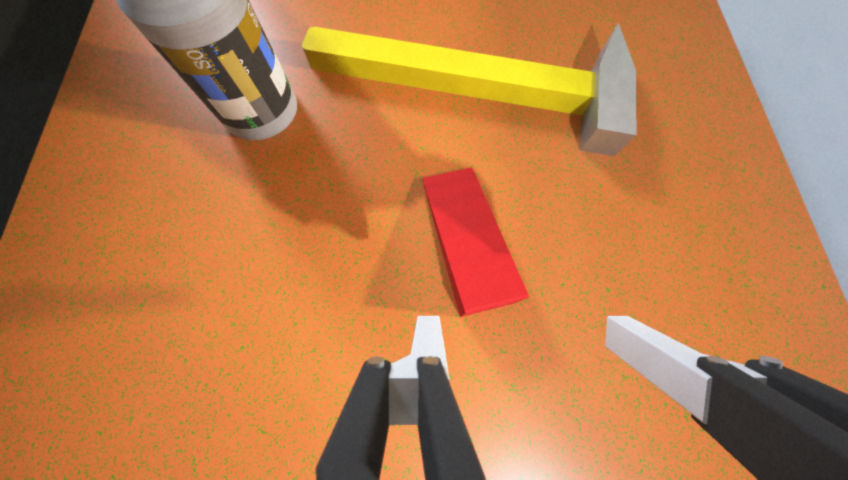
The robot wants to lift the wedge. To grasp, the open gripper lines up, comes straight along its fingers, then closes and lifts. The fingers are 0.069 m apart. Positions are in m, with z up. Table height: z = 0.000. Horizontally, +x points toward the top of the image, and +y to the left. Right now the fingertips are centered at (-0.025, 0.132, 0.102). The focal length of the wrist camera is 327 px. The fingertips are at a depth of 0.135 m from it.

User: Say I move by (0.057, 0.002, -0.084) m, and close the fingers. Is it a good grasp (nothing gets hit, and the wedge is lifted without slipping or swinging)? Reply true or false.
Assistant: true

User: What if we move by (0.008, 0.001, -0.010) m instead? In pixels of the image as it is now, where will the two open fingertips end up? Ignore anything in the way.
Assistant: (435, 313) and (589, 313)

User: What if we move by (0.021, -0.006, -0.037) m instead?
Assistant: (445, 294) and (572, 295)

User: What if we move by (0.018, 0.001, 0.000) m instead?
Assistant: (437, 287) and (597, 287)

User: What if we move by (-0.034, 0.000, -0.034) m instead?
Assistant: (436, 408) and (580, 408)

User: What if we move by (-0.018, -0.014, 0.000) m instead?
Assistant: (474, 379) and (648, 379)

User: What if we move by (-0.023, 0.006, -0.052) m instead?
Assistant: (423, 381) and (551, 381)

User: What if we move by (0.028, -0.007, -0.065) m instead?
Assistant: (444, 290) and (553, 290)

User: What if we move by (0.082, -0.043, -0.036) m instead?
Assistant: (506, 190) and (621, 191)
